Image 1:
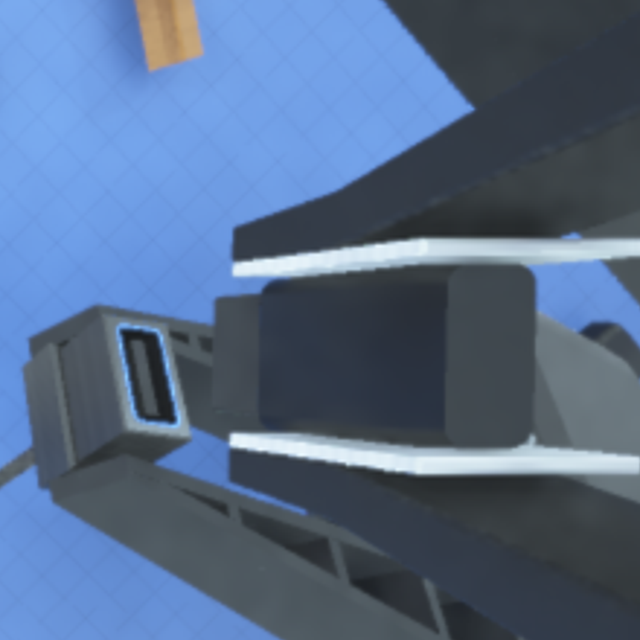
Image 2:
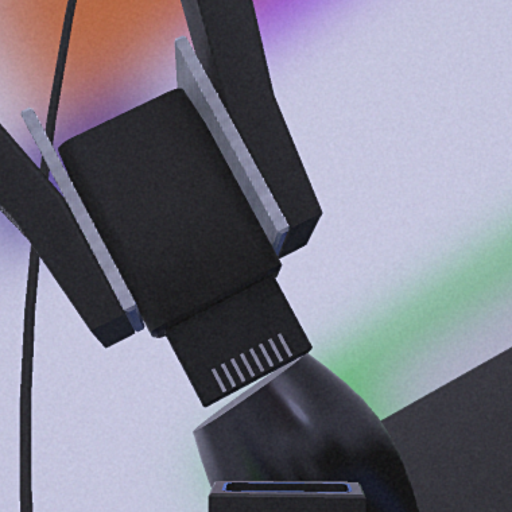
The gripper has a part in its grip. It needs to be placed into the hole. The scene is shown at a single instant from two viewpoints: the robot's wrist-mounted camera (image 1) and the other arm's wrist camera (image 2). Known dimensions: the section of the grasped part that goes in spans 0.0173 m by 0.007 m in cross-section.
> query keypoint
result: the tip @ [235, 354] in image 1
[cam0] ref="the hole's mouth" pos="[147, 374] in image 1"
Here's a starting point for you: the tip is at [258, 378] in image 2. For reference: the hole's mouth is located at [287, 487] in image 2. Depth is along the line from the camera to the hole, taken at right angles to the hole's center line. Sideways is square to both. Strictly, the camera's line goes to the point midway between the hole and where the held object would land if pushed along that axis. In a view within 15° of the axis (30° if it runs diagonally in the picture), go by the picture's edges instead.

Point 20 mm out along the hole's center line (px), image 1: [234, 313]
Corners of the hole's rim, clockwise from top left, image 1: [117, 325], [158, 331], [178, 425], [136, 419]
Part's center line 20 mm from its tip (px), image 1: [337, 355]
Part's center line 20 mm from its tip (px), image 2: [192, 255]
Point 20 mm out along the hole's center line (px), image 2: [289, 348]
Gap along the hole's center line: 15.8 mm
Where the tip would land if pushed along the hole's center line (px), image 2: [256, 489]
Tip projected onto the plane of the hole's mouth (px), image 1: [166, 399]
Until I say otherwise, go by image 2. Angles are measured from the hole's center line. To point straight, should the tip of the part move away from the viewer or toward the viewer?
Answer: away
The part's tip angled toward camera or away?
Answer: toward
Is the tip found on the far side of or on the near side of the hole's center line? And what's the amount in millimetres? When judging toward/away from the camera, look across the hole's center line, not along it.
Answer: Near side, 2.3 mm
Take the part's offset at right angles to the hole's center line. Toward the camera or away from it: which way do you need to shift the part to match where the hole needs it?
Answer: Away
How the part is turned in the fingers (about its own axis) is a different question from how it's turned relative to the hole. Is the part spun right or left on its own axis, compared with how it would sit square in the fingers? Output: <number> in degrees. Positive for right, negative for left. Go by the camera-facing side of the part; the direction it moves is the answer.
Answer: 0
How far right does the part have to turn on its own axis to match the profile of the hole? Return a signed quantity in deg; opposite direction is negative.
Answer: -7
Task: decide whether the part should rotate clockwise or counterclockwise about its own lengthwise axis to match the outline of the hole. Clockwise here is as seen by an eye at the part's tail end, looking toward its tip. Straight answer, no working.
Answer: Clockwise
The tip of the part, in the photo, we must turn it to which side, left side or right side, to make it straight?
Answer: left
